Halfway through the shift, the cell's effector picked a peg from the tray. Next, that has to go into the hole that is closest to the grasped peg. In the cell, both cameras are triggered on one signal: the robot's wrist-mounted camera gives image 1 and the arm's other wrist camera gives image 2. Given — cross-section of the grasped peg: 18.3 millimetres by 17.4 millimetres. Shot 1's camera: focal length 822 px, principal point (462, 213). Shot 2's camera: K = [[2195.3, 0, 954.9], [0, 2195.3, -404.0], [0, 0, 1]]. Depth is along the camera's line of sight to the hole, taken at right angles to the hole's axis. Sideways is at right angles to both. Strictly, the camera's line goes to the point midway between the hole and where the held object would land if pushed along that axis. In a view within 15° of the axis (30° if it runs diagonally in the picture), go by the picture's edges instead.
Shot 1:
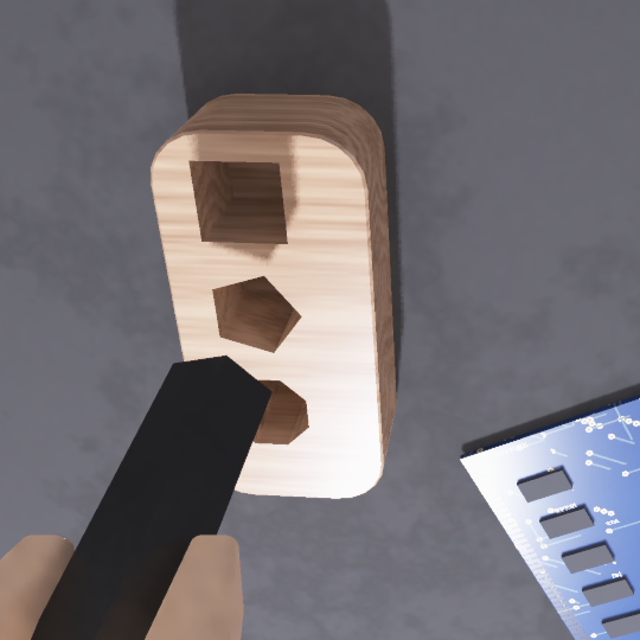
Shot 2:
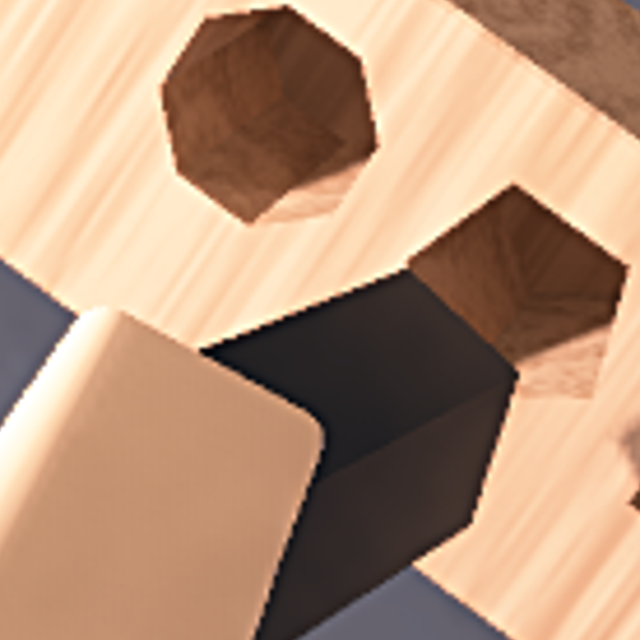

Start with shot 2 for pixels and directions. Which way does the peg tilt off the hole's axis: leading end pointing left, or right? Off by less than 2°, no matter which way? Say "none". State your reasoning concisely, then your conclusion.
Leading end at (402, 405)
10 mm back along its center line: (327, 444)
If it were straight, that would be at (346, 473)
The difference has a component of 20.3 px left
At about 14.3 px/mm, that's 20.3 / 14.3 = 1.4 mm
Its tail end leans asin(1.4 / 10) = 8° that way, so its leading end points right
Answer: Right
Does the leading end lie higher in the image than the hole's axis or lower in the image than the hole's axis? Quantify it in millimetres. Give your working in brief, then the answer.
Leading end at (402, 405), hole at (518, 300)
Gap along the axis ≈ 21.1 mm
Pushed straight in, it lands at (500, 286)
Its miss has a component of 13.6 px up in the image
Scale that way ≈ 11.94 px/mm
Offset = 13.6 / 11.94 = 1.1 mm
Answer: Higher, 1.1 mm
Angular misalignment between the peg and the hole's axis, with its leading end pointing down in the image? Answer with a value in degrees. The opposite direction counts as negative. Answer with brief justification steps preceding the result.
Leading end at (402, 405)
10 mm back along its center line: (327, 444)
If it were straight, that would be at (346, 473)
The difference has a component of 26.3 px up in the image
At about 14.31 px/mm, that's 26.3 / 14.31 = 1.8 mm
Its tail end leans asin(1.8 / 10) = 10° that way, so its leading end points down in the image
Answer: 10
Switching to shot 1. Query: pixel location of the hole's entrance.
(254, 315)
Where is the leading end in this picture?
(221, 387)
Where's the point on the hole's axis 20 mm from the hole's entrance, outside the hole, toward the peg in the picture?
(222, 375)
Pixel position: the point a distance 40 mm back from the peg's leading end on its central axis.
(123, 604)
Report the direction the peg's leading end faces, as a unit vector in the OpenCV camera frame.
[0.13, -0.63, 0.77]
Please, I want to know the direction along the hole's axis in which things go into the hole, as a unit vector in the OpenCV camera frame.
[0.06, -0.44, 0.89]
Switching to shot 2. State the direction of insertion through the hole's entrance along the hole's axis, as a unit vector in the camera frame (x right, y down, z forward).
[0.13, -0.09, 0.99]
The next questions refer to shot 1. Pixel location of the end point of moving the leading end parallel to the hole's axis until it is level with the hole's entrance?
(254, 322)
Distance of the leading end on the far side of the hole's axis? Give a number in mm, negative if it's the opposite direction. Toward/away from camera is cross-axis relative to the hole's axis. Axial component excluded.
1.7
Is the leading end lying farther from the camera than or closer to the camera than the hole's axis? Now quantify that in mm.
Farther, 1.7 mm
